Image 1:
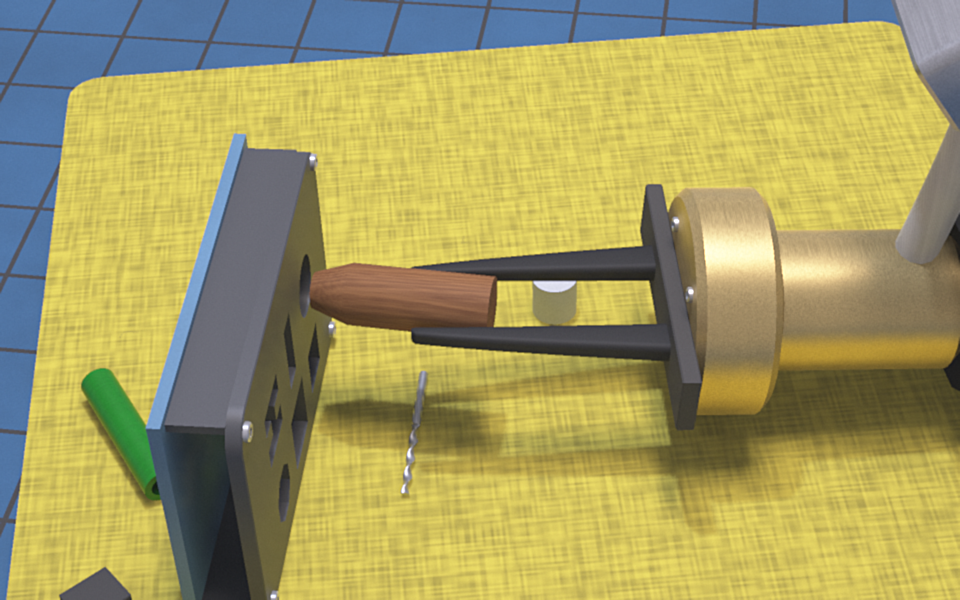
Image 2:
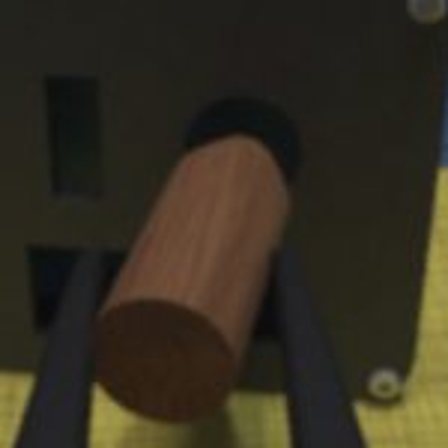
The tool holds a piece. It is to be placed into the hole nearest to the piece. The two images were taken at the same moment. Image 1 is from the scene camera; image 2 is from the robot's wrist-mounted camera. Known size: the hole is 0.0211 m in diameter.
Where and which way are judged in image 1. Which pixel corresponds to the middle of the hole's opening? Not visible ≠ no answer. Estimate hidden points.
(305,285)

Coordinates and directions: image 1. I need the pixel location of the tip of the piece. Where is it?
(314,290)

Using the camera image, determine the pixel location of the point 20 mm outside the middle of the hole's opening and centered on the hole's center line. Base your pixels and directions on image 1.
(365,288)

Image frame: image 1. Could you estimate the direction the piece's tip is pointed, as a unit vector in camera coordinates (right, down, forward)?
[-0.99, -0.10, 0.14]

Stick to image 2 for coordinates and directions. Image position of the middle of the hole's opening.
(242,151)

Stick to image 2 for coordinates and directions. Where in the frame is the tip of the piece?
(241,167)

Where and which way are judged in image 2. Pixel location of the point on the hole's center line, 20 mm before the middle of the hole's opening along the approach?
(230,204)

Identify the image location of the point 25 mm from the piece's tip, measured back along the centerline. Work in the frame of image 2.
(212,237)

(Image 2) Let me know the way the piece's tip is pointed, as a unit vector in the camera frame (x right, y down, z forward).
[0.20, -0.54, 0.82]

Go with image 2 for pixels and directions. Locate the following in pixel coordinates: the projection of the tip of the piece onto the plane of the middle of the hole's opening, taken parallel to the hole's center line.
(243,161)

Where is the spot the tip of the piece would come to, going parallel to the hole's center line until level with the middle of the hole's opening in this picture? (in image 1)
(305,289)

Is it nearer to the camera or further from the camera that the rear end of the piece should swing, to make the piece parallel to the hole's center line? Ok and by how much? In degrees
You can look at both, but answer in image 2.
nearer, 1°

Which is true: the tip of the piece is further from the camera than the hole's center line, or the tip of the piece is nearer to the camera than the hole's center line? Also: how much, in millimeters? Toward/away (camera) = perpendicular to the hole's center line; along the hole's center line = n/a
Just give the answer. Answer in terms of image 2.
further, 1.8 mm

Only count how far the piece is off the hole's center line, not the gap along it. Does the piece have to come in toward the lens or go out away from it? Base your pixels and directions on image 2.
in

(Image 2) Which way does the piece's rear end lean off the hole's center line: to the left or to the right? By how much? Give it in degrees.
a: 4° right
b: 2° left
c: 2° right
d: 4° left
d

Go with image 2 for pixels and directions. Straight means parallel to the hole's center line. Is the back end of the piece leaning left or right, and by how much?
Left, 4°

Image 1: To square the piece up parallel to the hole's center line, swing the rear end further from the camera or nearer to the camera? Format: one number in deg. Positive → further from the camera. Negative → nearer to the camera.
+3

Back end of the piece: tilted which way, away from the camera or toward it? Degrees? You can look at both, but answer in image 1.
Toward the camera, 3°
